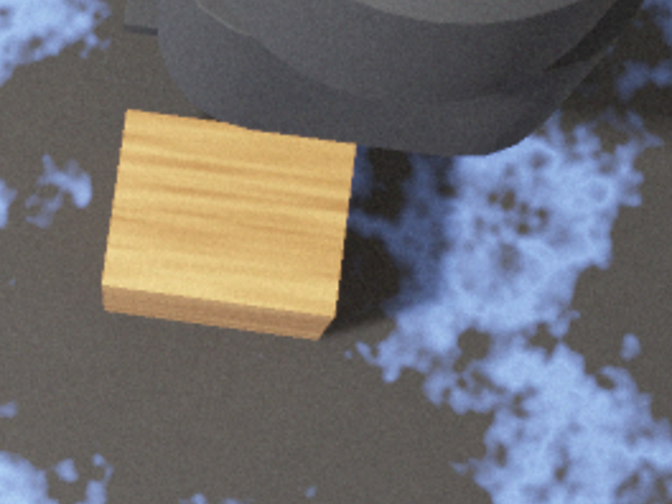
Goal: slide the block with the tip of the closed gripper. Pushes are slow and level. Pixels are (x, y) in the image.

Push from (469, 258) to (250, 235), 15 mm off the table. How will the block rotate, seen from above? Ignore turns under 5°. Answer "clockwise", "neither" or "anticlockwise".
neither
